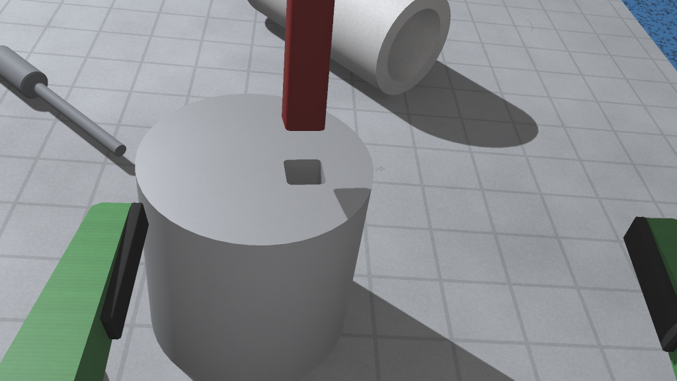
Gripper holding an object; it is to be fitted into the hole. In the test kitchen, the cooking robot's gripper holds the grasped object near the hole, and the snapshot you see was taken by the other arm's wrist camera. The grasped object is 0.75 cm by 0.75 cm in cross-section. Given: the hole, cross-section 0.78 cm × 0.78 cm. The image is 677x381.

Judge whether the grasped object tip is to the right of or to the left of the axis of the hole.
left
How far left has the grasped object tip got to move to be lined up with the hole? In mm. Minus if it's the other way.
-1.3
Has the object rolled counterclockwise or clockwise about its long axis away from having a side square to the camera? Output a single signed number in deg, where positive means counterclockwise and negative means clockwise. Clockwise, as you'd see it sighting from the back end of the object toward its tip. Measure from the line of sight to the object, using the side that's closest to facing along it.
9.8
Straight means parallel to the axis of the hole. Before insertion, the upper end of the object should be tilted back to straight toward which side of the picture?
Right
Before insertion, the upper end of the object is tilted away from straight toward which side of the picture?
Left
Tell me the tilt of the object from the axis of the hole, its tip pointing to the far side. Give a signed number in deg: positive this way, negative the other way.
-12.9
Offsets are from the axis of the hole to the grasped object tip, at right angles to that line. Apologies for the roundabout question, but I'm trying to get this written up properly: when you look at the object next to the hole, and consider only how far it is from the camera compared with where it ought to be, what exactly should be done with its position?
Move it closer to the camera
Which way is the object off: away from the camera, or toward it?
away
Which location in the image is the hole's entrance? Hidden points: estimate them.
(304, 171)
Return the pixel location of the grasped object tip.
(302, 123)
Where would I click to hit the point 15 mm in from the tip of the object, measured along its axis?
(307, 46)
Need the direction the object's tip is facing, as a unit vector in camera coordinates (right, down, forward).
[-0.08, 0.88, 0.47]
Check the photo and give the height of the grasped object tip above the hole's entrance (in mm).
11.1
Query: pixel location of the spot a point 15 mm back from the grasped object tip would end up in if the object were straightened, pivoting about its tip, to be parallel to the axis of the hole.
(310, 54)
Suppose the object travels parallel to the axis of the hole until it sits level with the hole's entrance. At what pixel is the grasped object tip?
(298, 167)
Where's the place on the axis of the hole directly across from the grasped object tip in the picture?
(309, 127)
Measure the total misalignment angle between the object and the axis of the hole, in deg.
13.1
